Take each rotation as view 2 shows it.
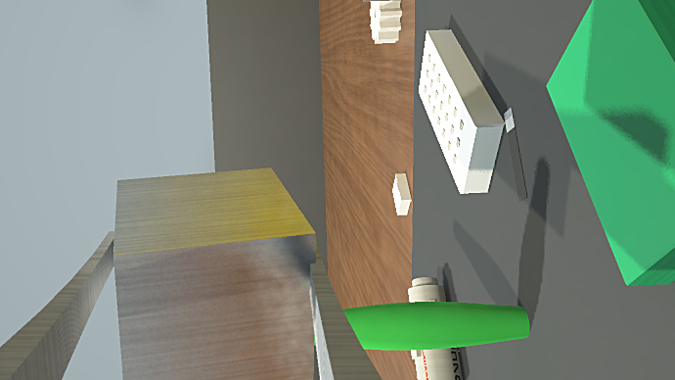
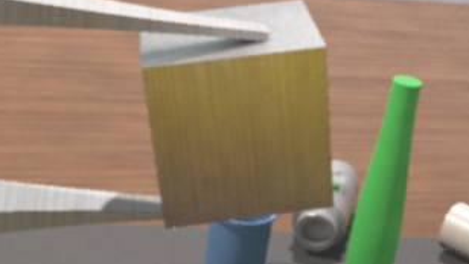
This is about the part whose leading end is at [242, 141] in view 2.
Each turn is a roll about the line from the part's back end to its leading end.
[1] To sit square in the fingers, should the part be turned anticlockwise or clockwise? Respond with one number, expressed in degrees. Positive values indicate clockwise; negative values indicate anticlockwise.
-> +13

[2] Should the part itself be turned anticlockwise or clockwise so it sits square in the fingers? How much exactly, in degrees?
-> clockwise, 13 deg
